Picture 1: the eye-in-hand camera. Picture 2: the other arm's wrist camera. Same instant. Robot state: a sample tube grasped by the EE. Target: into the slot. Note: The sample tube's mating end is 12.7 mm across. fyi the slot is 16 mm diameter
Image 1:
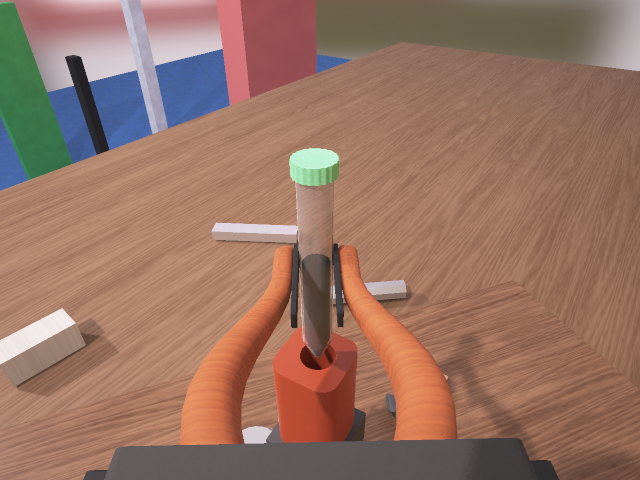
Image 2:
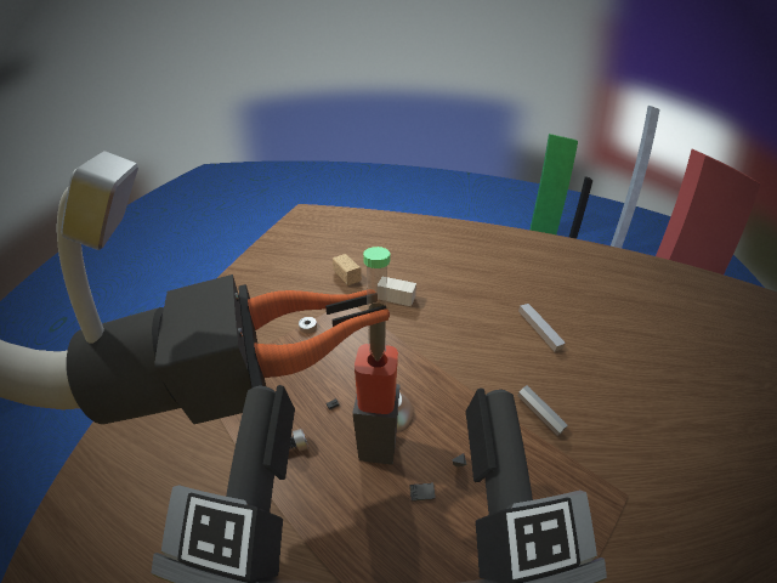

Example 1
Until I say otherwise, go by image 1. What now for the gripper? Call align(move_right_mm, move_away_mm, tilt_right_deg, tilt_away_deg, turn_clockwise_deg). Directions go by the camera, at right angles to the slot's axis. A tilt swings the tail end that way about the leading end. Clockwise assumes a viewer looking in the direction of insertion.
align(0.0, 0.0, 0, 0, 0)
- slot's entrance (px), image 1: [317, 355]
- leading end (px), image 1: [317, 355]
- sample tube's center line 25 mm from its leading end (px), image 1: [317, 314]
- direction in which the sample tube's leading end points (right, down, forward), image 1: [0.01, 0.82, 0.57]
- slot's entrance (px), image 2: [377, 359]
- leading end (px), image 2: [377, 359]
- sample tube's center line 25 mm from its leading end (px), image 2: [377, 336]
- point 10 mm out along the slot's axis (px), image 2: [377, 351]
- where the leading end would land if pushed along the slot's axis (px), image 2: [377, 359]
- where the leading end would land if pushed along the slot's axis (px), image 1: [317, 355]
